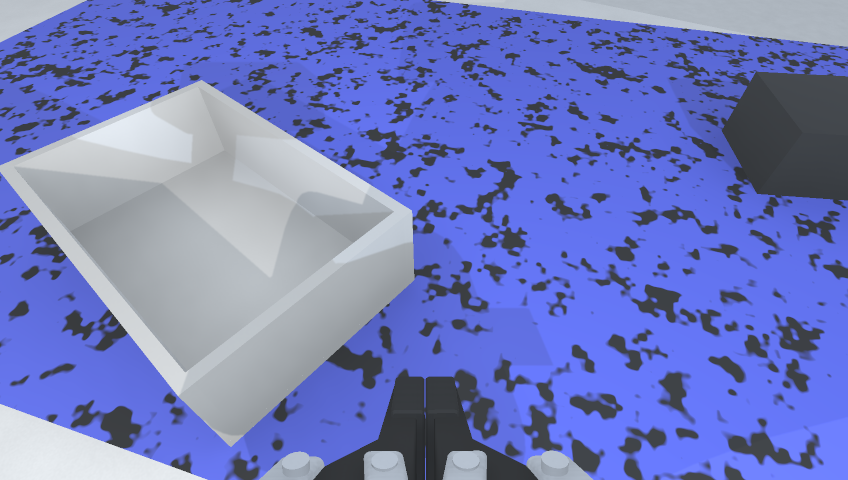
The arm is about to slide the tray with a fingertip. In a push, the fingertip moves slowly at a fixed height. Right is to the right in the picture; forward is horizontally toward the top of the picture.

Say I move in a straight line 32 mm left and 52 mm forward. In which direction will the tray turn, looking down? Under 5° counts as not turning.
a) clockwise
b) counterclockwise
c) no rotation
b

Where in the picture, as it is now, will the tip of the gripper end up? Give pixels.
(326, 257)

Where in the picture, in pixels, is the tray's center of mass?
(218, 234)

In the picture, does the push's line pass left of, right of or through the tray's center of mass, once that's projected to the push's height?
Right of it

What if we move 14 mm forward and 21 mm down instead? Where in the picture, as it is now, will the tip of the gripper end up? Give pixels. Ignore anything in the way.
(425, 399)

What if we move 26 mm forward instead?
(425, 329)
